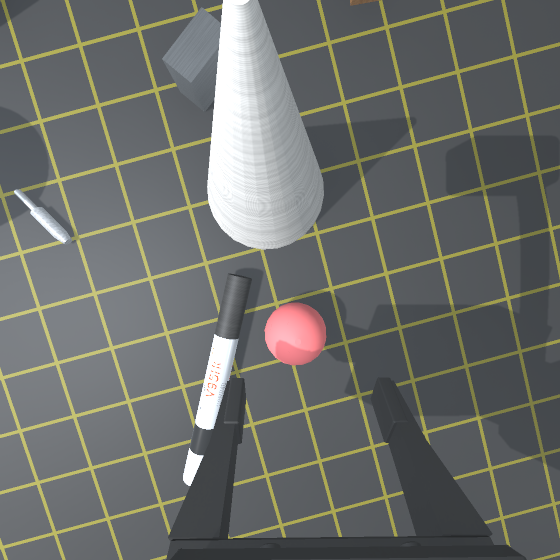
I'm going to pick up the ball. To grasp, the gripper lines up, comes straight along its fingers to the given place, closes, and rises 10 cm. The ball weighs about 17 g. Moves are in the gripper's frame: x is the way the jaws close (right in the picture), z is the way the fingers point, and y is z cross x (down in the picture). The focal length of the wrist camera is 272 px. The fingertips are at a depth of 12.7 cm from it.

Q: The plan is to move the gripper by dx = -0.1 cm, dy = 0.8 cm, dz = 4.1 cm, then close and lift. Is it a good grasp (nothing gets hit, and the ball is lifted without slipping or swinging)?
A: Yes
